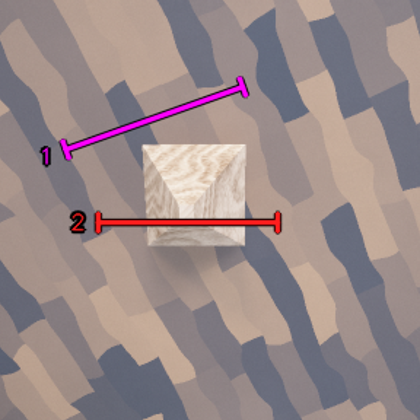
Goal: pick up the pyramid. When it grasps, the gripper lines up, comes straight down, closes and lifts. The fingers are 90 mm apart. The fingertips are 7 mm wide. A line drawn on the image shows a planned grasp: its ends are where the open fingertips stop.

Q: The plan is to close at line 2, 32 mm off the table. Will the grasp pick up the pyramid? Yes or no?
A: Yes
